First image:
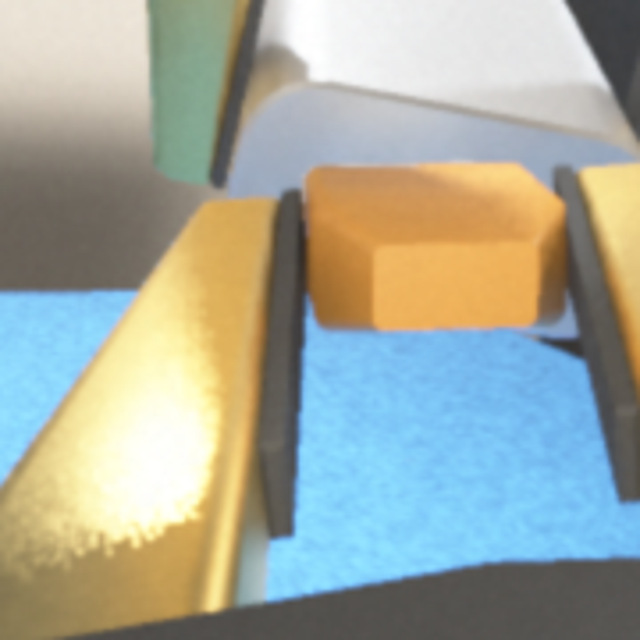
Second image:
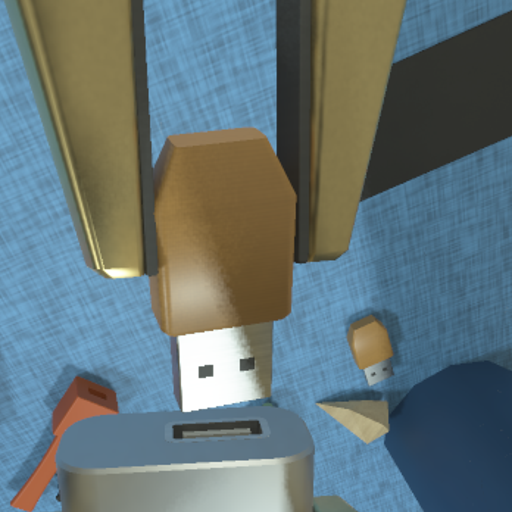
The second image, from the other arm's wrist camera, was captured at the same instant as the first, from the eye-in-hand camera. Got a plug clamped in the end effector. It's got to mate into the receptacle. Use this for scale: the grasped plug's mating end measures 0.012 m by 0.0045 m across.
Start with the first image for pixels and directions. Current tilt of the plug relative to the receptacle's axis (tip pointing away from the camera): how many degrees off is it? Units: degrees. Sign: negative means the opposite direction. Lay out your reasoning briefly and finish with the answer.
If it were straight, the plug would be seen about 22° from end-on
It's seen about 11° from end-on
Its rear end leans 22 - 11 = 11° nearer to the camera, so its tip points further from the camera
=> 11
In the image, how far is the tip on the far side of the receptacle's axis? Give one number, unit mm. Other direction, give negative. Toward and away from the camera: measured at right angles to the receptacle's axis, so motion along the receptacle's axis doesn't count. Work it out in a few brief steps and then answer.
The first image: tip at (397, 192), receptacle at (387, 217)
The second image: tip at (222, 396), receptacle at (216, 429)
Let g be the gap along the axis, d the offset away from the first image's camera, and s the offset to the right in the first image
s ≈ 1.1 mm
In the first image it looks -1.8 mm out along the axis: 0.39 g + 0.92 d - 0.01 s = -1.8
In the second image it looks 4.3 mm out along the axis: 0.91 g + 0.39 d - 0.15 s = 4.3
Solving: g = 7.0 mm, d = -4.9 mm
=> -4.9
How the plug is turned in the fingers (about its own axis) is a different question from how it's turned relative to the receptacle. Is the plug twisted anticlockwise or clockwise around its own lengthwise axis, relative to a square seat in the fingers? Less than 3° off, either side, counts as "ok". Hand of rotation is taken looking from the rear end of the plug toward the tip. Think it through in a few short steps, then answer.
Across its tip, its midline runs from (318, 193) to (475, 190)
Square in the fingers, that would run from (319, 200) to (475, 183)
So it's rolled about 5° clockwise
=> clockwise
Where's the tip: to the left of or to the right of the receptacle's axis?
right
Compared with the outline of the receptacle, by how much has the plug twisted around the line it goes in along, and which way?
Anticlockwise, 11°.
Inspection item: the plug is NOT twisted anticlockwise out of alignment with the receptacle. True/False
False
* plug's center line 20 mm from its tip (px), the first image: (429, 243)
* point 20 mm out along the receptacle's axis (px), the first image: (398, 329)
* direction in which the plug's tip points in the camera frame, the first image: [-0.17, -0.03, 0.98]
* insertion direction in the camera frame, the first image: [-0.11, -0.24, 0.96]
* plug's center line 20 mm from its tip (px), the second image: (219, 250)
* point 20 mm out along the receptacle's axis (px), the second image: (212, 288)
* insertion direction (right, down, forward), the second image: [0.04, 0.92, 0.39]
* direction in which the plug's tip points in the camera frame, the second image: [0.04, 0.81, 0.58]
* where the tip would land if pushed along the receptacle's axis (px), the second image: (223, 444)
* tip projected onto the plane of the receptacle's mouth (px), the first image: (393, 159)
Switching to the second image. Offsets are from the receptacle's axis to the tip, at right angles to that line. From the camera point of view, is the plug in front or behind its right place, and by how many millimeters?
In front, 5.0 mm
